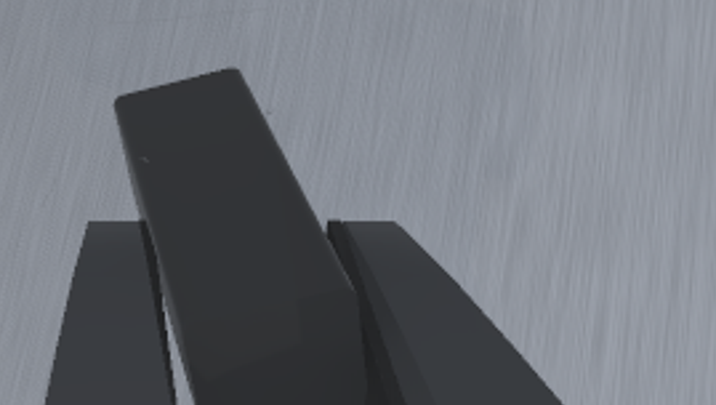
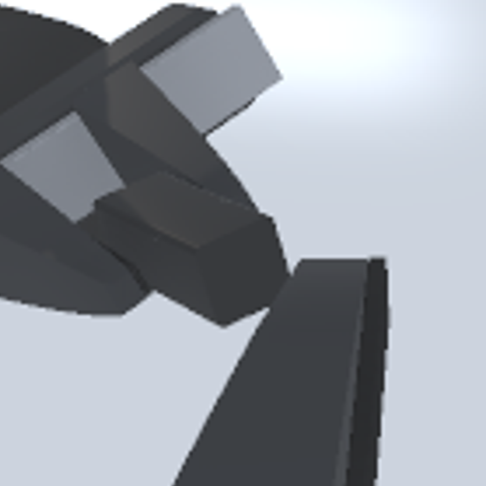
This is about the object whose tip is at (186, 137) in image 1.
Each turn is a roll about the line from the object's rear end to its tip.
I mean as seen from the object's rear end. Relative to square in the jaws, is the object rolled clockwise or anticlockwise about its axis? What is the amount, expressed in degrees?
Anticlockwise, 14°

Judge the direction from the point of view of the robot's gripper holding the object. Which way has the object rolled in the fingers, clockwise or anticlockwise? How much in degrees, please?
Anticlockwise, 14°
